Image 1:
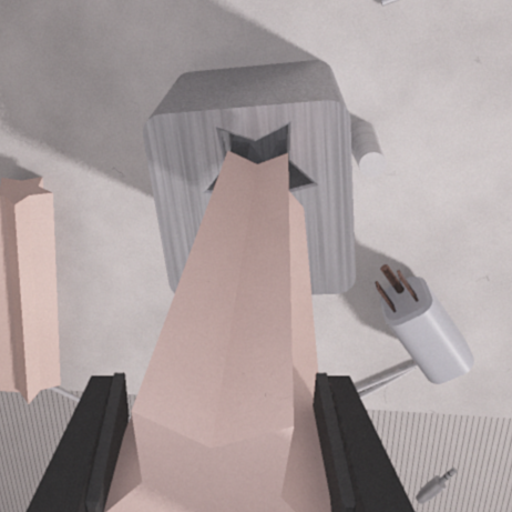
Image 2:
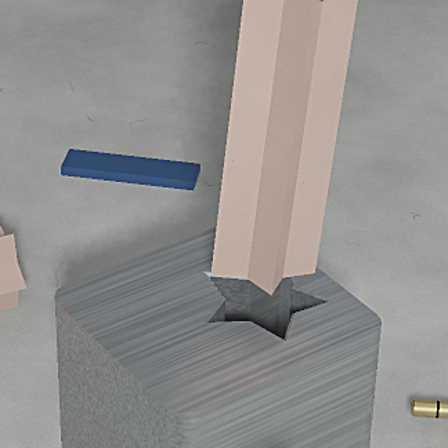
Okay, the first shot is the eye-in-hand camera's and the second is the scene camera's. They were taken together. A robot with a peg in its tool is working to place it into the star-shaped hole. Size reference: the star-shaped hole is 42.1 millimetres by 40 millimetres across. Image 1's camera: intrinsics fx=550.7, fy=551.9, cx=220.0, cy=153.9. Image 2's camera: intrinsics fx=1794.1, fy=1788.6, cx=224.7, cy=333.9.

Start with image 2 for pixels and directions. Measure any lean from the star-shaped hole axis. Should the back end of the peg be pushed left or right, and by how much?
Left, 4.5°
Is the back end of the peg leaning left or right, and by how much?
Right, 4.5°
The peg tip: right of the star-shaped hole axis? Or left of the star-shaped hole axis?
left
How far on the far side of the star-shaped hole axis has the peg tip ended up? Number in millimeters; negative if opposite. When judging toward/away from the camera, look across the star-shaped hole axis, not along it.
-0.9
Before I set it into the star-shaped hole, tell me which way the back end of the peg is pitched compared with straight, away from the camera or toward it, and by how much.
Away from the camera by 3.5°
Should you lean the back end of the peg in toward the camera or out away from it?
toward
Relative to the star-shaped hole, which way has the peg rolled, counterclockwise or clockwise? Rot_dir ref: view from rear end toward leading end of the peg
clockwise
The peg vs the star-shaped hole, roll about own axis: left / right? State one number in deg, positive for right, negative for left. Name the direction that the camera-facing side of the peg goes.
-6.8
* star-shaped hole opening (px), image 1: (257, 171)
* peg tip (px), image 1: (256, 190)
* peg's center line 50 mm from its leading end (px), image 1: (247, 251)
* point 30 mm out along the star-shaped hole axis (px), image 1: (254, 206)
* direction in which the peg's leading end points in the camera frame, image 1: [0.11, -0.27, 0.96]
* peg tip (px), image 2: (259, 264)
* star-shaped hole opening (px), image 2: (262, 298)
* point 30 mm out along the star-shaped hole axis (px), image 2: (265, 223)
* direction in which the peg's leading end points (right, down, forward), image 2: [-0.10, 0.82, 0.56]
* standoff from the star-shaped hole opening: 14.3 mm
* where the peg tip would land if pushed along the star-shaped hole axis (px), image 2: (258, 299)
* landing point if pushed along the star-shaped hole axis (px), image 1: (258, 175)
